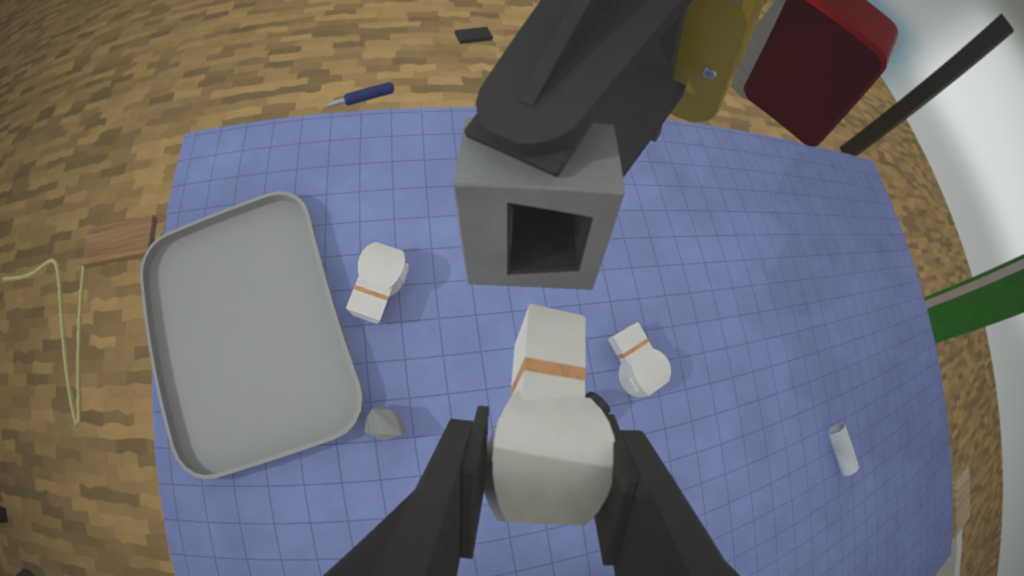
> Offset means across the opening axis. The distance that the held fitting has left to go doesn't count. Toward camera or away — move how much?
17.1 mm toward the camera.
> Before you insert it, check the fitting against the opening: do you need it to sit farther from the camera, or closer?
Closer
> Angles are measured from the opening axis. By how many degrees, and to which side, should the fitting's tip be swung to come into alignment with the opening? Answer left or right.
2 degrees, left
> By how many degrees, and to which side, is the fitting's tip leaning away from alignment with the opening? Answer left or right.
2 degrees, right
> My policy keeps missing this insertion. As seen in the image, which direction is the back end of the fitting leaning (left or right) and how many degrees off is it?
Left, 2 degrees
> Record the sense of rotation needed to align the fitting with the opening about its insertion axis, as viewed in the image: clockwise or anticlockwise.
anticlockwise
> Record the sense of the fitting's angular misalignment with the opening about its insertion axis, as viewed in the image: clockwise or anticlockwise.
clockwise
